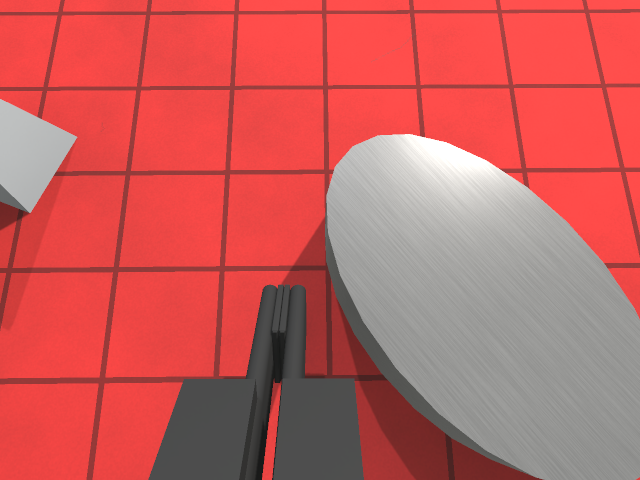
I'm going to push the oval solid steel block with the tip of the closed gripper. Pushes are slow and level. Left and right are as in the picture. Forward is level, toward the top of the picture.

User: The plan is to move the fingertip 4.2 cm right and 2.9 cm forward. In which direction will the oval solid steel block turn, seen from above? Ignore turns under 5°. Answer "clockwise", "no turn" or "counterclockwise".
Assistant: clockwise
